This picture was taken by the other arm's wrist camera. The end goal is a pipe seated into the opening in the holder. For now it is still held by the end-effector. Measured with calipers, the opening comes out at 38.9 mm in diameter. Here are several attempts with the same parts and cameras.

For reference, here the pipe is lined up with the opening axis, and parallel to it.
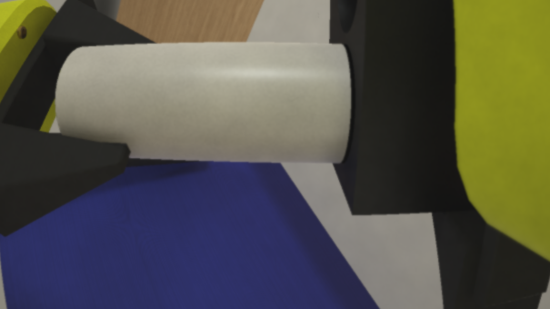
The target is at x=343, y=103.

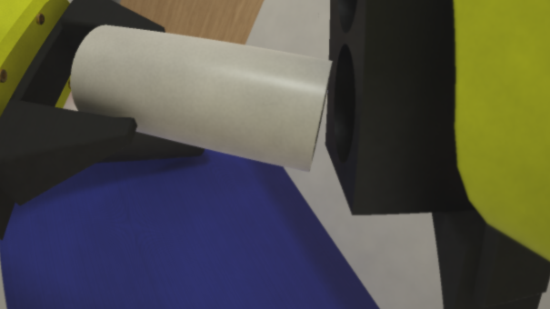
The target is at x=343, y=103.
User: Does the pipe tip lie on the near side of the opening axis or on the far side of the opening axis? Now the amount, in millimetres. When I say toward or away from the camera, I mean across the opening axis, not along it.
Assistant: Far side, 6.0 mm

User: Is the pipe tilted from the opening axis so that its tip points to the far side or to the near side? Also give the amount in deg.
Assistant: Near side, 8 degrees
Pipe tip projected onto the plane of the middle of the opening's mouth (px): x=339, y=117

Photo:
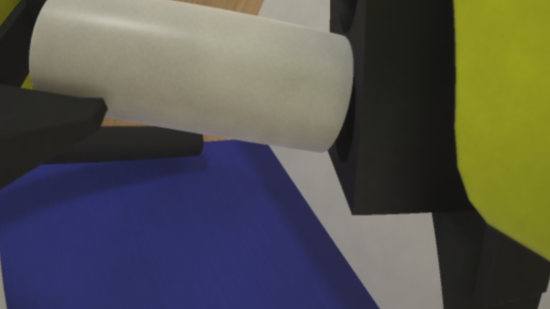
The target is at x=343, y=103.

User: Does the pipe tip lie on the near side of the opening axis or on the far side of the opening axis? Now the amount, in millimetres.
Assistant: Near side, 0.6 mm

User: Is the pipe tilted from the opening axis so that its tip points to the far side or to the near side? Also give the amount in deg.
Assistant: Far side, 11 degrees
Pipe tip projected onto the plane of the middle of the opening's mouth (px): x=343, y=94

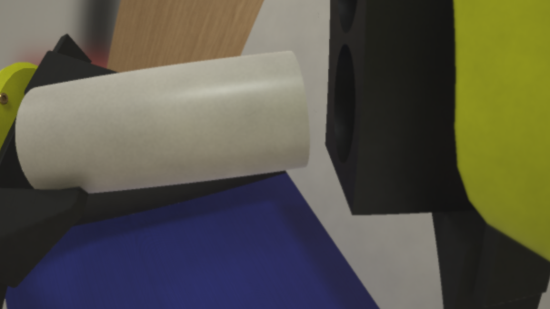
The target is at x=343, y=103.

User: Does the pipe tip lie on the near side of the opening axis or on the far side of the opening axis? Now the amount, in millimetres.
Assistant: Far side, 2.1 mm

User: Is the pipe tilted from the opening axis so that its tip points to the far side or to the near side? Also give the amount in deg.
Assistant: Far side, 7 degrees
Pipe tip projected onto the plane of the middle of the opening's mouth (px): x=341, y=110

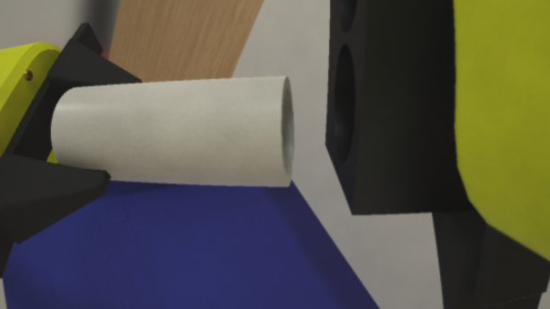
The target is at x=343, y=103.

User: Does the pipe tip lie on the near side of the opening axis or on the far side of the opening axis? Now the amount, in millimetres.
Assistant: Far side, 10.0 mm

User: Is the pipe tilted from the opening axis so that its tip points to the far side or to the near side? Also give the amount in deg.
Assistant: Near side, 8 degrees
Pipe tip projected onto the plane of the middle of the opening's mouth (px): x=337, y=132

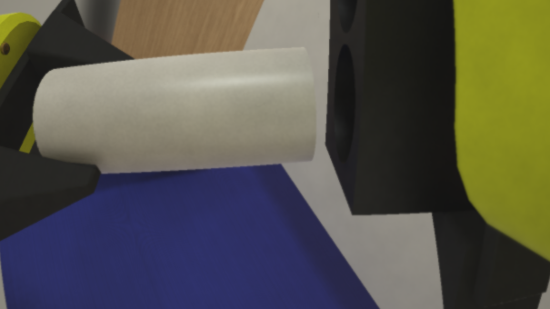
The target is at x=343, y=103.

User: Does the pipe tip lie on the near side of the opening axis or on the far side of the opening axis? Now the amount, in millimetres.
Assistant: Far side, 5.8 mm

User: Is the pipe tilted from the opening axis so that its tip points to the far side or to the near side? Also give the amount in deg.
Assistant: Far side, 4 degrees
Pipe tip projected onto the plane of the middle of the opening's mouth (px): x=340, y=105

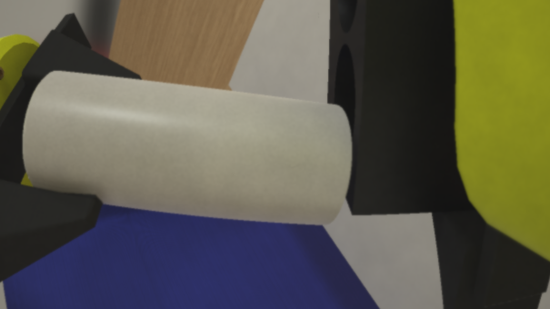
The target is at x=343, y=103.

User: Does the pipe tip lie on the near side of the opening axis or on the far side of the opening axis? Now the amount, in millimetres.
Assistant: Near side, 1.6 mm

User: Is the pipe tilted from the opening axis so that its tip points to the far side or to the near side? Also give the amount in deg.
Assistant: Far side, 11 degrees
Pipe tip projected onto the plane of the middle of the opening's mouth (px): x=343, y=164

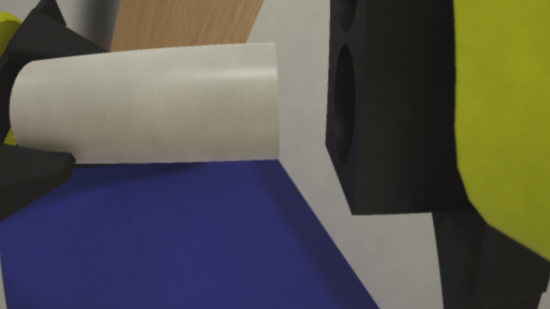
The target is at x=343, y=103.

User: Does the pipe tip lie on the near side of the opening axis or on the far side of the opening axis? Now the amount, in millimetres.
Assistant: Far side, 3.2 mm

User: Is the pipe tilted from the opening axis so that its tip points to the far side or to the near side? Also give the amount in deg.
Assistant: Far side, 2 degrees
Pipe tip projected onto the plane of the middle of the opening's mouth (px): x=341, y=101
